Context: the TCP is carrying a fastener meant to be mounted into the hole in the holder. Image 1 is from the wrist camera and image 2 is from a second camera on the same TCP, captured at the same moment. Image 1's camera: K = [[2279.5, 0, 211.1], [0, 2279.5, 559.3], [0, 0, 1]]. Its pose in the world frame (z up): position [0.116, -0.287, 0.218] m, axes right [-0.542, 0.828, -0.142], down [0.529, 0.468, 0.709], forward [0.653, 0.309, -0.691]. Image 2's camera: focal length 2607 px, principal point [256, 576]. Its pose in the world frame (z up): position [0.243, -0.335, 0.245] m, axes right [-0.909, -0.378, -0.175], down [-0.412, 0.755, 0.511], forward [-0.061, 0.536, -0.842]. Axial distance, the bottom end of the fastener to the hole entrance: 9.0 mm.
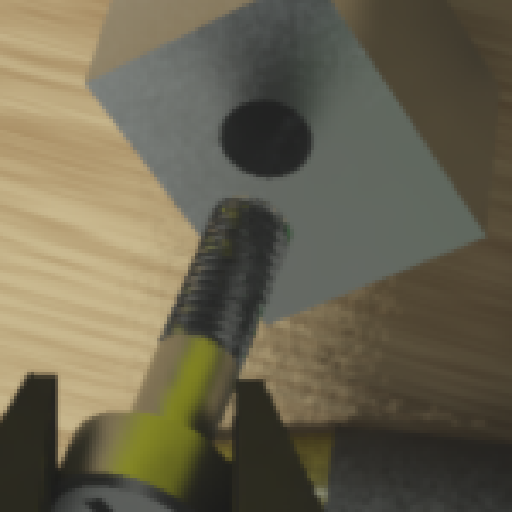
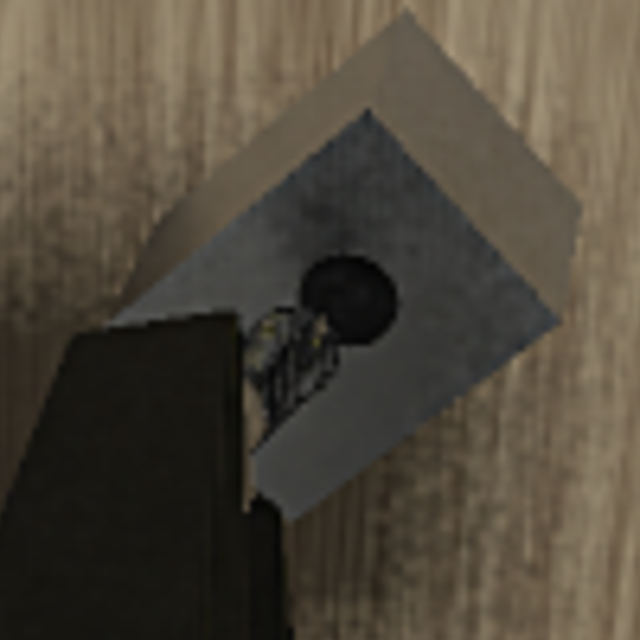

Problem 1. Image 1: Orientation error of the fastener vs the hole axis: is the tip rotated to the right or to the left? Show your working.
Tip at [252, 224]
30 mm back along its center line: [152, 476]
If it were straight, that would be at [205, 443]
The difference has a component of 45.8 px to the left
At about 11.89 px/mm, that's 45.8 / 11.89 = 3.9 mm
Its rear end leans asin(3.9 / 30) = 7° that way, so its tip points to the right
Final answer: right
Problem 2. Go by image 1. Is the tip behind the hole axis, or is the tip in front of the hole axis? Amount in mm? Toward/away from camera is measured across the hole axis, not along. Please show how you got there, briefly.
Image 1: tip at [252, 224], hole at [265, 139]
Image 2: tip at [296, 349], hole at [348, 301]
Let g be the gap along the axis, d the offset away from image 1's camera, and s the offset to the right in image 1
s ≈ 0.4 mm
In image 1 it looks 7.8 mm out along the axis: 0.58 g + 0.81 d = 7.8
In image 2 it looks -2.8 mm across the axis (right is positive): -0.95 d + 0.31 s = -2.8
Solving: g = 9.1 mm, d = 3.1 mm
Final answer: 3.1 mm behind
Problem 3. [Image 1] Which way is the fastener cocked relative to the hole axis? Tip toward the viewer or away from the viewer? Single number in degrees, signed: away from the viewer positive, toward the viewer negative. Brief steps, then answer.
If it were straight, the fastener would be seen about 38° from end-on
It's seen about 49° from end-on
Its rear end leans 49 - 38 = 11° away from the viewer, so its tip points toward the viewer
Final answer: -11
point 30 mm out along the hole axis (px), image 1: [221, 345]
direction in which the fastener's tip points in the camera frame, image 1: [0.29, -0.79, 0.54]
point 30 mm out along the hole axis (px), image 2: [291, 465]
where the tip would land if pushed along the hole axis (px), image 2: [312, 303]
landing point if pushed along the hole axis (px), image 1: [264, 167]
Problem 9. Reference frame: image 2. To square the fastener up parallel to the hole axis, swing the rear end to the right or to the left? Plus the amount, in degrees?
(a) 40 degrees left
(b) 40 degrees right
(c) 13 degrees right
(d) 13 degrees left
c
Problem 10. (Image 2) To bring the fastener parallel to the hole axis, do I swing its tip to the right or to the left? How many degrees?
13 degrees left
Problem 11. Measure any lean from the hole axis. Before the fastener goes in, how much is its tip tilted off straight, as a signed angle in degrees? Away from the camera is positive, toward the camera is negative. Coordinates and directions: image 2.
+4°
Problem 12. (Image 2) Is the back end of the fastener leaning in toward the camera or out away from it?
toward
